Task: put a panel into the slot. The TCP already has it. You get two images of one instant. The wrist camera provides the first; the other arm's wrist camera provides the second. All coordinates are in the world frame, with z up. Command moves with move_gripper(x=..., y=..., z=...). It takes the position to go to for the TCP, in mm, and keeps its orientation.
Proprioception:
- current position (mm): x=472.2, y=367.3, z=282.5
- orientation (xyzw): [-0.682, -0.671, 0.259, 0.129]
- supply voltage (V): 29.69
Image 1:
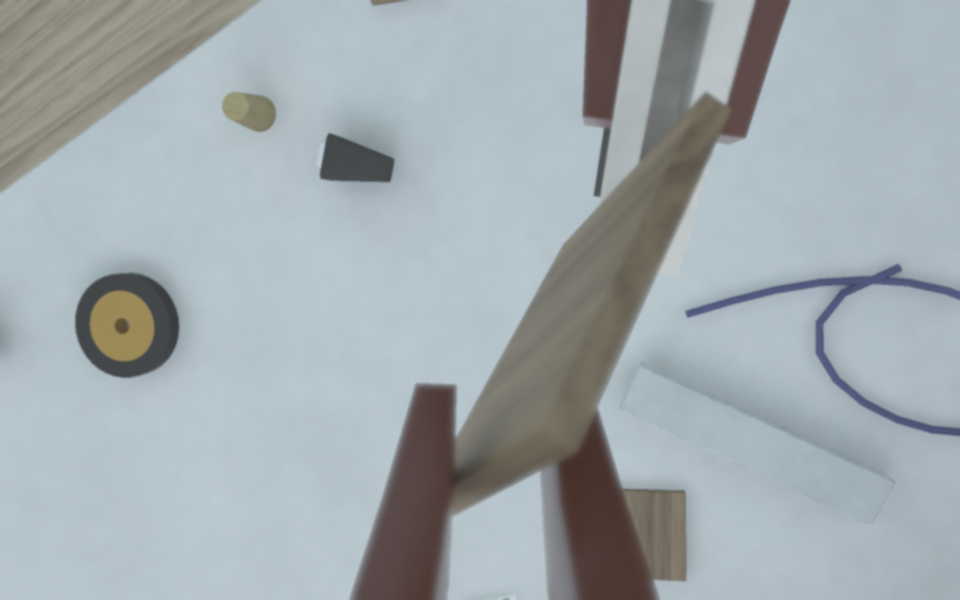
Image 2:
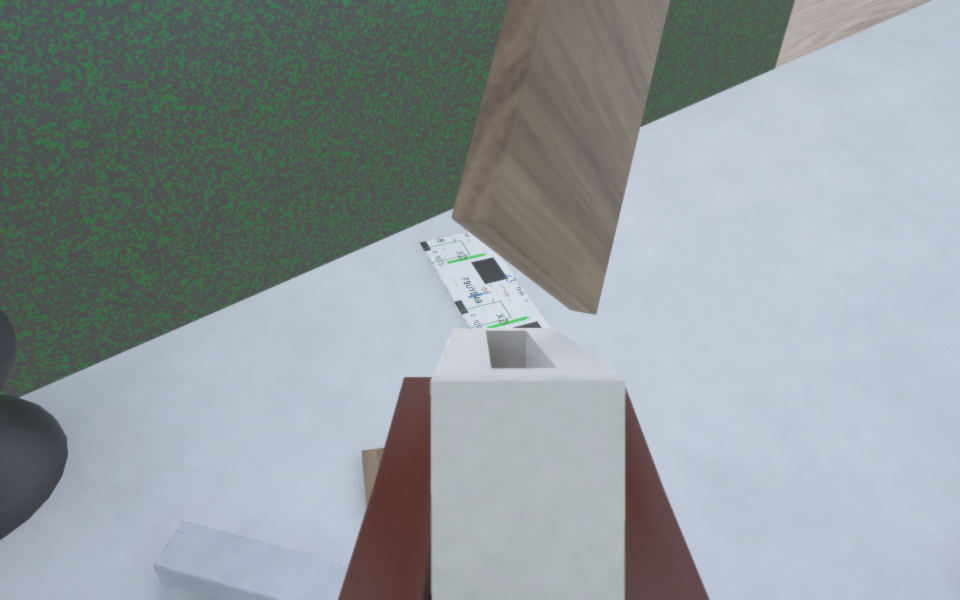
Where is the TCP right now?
x=472.2, y=367.3, z=282.5

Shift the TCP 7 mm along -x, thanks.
move_gripper(x=465.2, y=367.3, z=282.5)
